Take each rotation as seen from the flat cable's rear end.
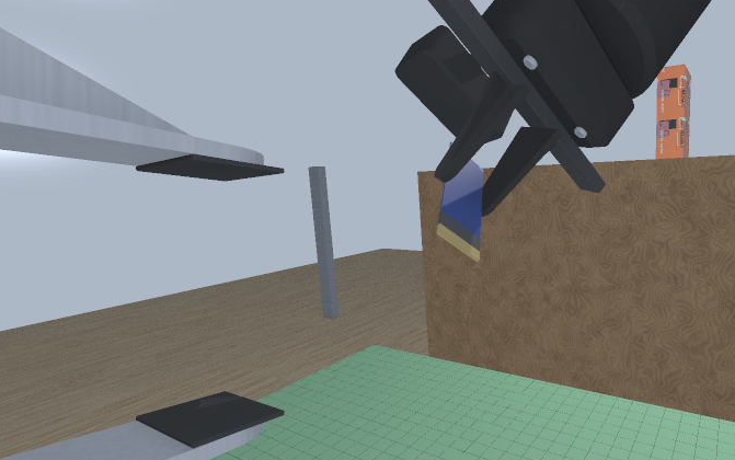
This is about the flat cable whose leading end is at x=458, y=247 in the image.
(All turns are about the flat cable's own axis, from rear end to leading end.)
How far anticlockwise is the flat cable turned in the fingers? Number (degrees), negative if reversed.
-4
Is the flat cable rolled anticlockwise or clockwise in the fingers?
Clockwise
